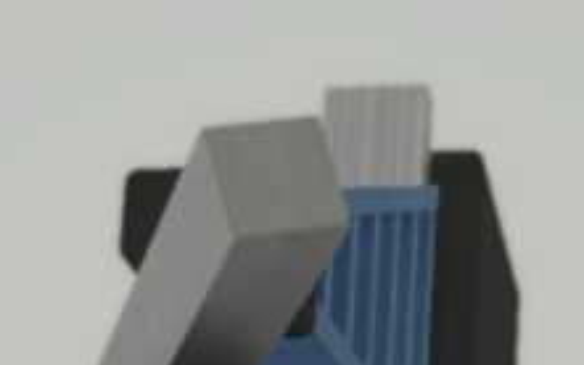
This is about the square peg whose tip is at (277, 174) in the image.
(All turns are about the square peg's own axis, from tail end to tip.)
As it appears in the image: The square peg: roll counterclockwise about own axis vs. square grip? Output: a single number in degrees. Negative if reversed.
17.8
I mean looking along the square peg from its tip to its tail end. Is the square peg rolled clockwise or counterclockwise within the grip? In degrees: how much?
17.8° counterclockwise
